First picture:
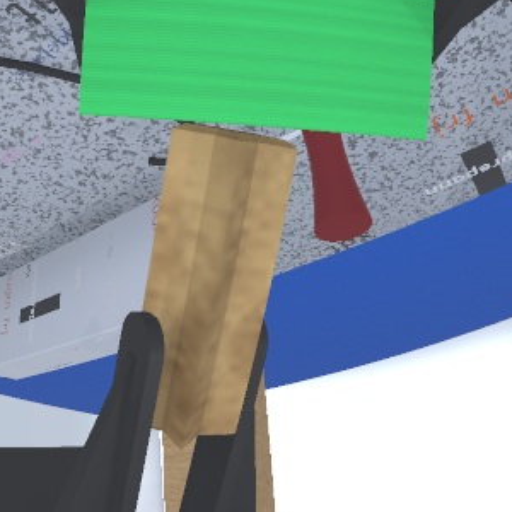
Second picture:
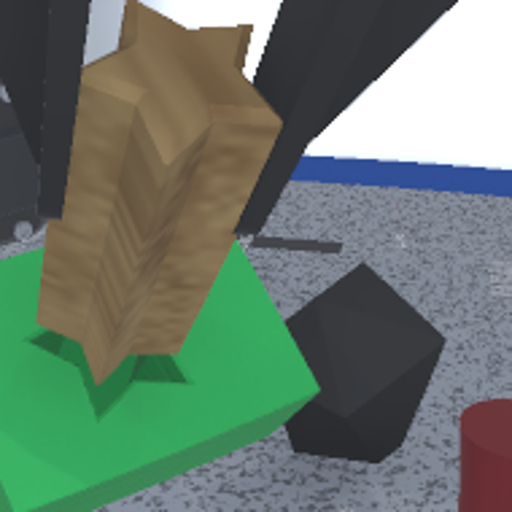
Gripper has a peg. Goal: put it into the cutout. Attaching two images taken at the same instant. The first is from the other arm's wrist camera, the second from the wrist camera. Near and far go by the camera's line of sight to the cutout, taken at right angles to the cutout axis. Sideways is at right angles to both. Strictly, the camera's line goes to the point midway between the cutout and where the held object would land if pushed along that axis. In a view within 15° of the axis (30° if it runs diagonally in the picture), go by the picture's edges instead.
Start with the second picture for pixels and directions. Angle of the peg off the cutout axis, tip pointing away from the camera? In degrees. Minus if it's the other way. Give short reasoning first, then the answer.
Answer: If it were straight, the peg would be seen about 29° from end-on
It's seen about 26° from end-on
Its tail end leans 29 - 26 = 3° towards the camera, so its tip points away from the camera
=> +3

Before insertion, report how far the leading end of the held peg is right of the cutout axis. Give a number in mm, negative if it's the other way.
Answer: -1.8

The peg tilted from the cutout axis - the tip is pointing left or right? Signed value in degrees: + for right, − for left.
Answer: +4

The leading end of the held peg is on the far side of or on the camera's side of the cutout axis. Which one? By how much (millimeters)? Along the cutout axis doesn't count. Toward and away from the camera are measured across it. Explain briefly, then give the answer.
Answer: The second picture: tip at (110, 321), cutout at (115, 337)
The first picture: tip at (234, 130), cutout at (235, 121)
Let g be the gap along the axis, d the offset away from the second picture's camera, and s the offset to the right in the second picture
s ≈ -1.8 mm
In the second picture it looks 1.8 mm out along the axis: 0.48 g + 0.88 d + 0.01 s = 1.8
In the first picture it looks 1.7 mm out along the axis: 1.0 g + 0.01 d - 0.02 s = 1.7
Solving: g = 1.7 mm, d = 1.2 mm
=> 1.2 mm to the far side

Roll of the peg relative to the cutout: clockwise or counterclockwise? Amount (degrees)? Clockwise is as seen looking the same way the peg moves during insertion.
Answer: 0°
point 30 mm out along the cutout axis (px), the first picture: (222, 279)
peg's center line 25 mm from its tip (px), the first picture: (210, 265)
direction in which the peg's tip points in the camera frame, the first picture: [0.16, -0.98, -0.11]
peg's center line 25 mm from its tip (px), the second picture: (133, 241)
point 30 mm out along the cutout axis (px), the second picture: (166, 236)
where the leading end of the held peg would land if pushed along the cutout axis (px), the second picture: (107, 326)
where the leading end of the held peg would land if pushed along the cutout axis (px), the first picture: (235, 121)

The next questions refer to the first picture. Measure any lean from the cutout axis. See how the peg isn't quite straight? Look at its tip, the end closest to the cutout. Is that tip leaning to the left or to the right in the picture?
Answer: Right

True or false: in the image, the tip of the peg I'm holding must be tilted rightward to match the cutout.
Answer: False
